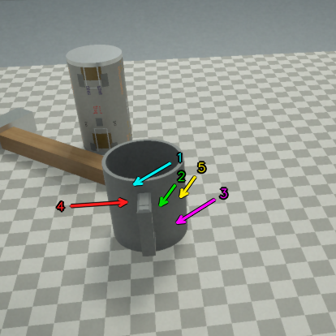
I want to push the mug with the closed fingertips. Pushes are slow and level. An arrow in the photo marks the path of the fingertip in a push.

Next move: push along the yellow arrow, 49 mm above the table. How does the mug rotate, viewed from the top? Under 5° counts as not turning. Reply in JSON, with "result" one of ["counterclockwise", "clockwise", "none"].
{"result": "clockwise"}

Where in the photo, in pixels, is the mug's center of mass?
[147, 203]

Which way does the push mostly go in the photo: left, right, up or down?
down

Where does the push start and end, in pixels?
From [194, 177] to [180, 196]
